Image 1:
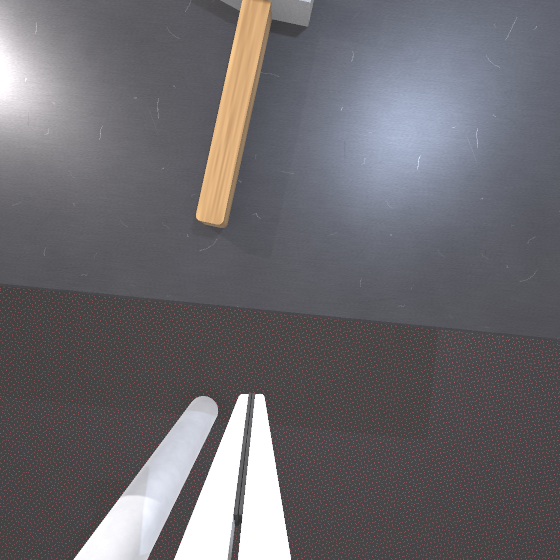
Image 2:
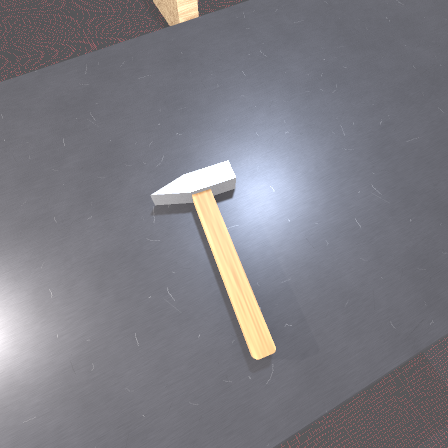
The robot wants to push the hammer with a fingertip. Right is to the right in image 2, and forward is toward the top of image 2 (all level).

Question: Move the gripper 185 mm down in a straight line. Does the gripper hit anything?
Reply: Yes
